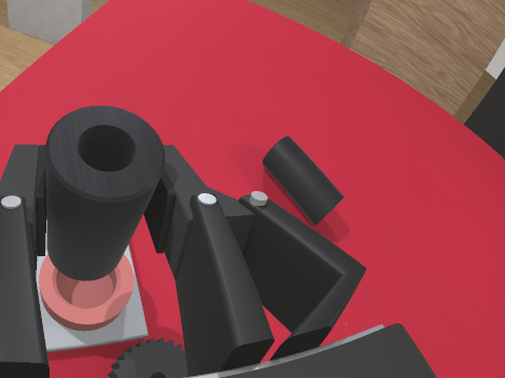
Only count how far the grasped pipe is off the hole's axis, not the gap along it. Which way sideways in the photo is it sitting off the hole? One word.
left

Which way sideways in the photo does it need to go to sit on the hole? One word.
right

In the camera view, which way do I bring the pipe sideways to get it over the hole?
To the right

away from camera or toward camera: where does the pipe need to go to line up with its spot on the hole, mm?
away from camera, 1.0 mm

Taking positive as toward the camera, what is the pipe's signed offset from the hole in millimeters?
+1.0 mm

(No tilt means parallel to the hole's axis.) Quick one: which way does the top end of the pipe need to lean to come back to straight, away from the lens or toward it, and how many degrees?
Away from the lens, 2°

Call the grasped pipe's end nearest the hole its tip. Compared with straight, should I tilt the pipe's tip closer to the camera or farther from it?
Closer to the camera.

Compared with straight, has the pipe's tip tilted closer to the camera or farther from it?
Farther from the camera.
